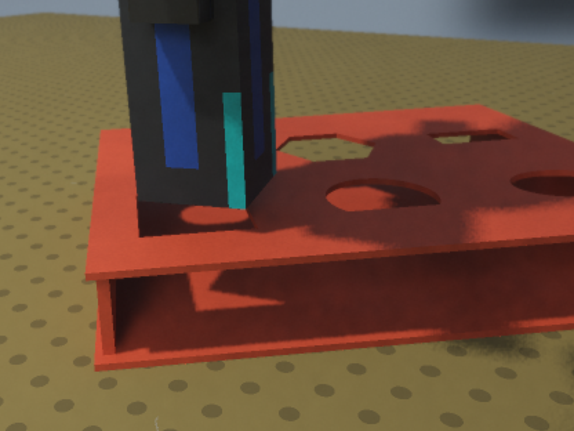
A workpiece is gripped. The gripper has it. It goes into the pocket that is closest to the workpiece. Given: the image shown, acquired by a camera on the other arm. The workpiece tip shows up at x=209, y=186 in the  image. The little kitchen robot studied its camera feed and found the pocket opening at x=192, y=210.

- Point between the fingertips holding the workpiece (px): x=202, y=13
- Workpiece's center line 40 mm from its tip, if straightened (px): x=204, y=37
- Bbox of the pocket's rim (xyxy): [135, 188, 258, 237]
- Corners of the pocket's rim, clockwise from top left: x=135, y=195, x=237, y=188, x=258, y=228, x=138, y=237
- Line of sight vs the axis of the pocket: 68.1 degrees
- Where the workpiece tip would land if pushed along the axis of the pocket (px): x=210, y=208
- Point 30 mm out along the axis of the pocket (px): x=187, y=103
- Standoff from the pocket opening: 7 mm
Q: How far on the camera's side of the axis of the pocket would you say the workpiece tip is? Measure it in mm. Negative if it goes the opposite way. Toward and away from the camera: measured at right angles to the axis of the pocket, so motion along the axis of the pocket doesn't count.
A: -1
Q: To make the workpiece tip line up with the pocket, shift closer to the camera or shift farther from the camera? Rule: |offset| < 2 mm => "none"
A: none
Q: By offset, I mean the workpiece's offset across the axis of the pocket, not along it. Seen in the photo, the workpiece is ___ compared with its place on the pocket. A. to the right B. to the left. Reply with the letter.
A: A
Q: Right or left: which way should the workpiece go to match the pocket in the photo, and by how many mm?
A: Left, 5 mm
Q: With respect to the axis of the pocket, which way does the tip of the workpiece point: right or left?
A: Right
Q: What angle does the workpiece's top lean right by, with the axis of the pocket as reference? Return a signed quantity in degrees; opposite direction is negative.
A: -1.5
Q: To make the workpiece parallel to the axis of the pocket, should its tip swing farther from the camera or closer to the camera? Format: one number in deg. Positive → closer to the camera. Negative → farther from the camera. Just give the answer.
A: -0.9
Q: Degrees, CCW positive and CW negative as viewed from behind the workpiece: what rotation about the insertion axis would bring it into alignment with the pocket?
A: 27.9°
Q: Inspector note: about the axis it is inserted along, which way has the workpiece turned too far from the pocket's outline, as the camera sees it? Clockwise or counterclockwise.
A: clockwise
